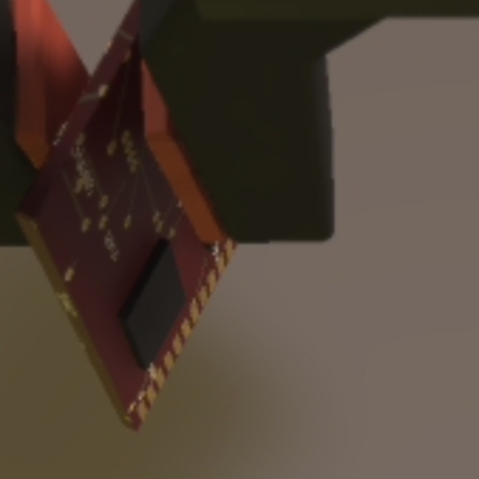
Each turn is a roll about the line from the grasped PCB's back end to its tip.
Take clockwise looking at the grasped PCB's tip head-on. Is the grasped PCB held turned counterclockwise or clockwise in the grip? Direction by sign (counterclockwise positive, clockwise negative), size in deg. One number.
28

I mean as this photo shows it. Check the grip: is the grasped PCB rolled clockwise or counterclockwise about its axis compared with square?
clockwise

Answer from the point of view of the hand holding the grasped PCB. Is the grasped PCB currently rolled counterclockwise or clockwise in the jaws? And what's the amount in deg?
28 degrees clockwise
